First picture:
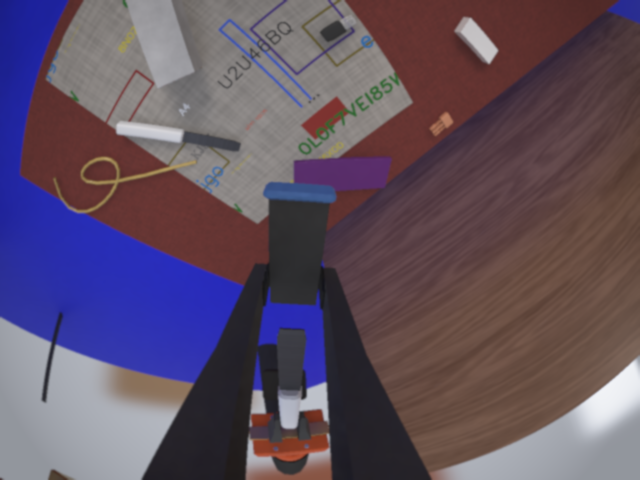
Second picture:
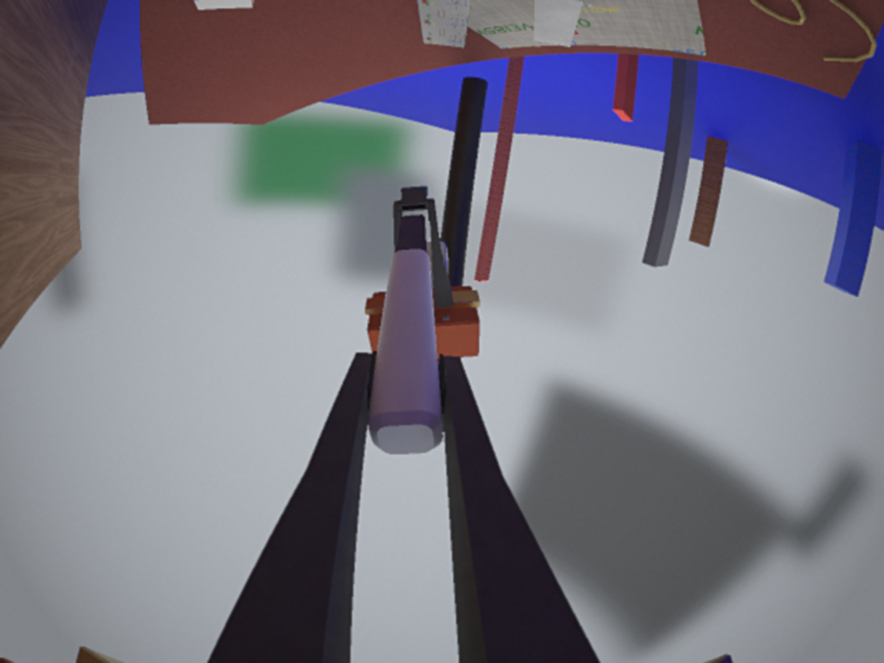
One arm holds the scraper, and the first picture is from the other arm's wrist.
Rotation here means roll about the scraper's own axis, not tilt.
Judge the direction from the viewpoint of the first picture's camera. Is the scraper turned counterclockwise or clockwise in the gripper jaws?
Clockwise
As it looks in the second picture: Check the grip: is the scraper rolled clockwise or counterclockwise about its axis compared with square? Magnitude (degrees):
Counterclockwise, 7 degrees
